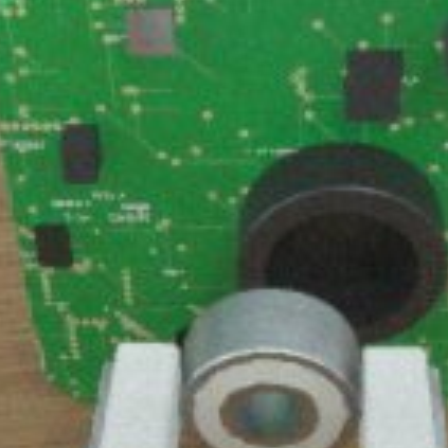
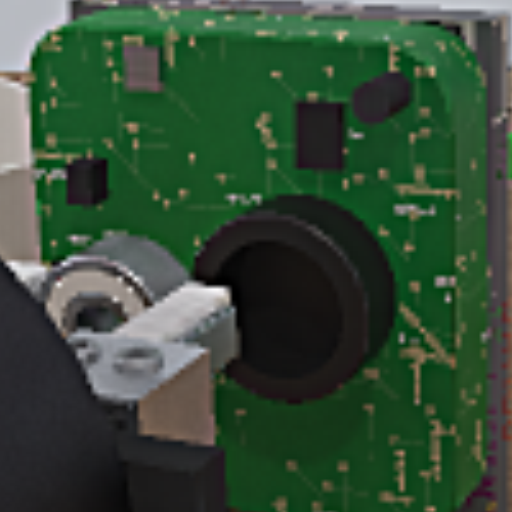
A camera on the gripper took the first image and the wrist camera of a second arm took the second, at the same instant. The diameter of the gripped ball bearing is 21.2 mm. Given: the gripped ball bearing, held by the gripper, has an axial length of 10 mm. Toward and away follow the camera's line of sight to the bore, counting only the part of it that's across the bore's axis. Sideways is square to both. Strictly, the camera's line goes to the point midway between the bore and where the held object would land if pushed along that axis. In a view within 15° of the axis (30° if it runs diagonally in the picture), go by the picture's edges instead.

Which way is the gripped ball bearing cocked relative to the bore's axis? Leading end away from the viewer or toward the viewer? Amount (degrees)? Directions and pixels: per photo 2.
0°
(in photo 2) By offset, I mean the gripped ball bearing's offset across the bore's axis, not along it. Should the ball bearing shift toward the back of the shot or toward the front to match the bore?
Toward the front
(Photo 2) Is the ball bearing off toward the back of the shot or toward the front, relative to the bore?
Toward the back
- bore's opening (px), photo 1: [342, 273]
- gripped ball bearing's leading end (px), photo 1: [271, 354]
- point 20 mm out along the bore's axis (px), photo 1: [346, 374]
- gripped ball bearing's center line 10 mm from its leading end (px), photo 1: [269, 415]
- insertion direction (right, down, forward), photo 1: [0.05, -0.63, 0.77]
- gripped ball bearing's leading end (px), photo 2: [136, 308]
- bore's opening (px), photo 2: [275, 310]
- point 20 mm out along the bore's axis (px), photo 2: [213, 357]
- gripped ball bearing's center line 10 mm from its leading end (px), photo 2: [99, 332]
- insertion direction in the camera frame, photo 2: [0.34, -0.30, 0.89]
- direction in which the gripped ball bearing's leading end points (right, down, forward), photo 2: [0.34, -0.30, 0.89]
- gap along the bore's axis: 2.4 cm
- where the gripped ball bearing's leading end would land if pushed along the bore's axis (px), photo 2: [216, 256]
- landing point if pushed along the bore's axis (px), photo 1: [274, 230]
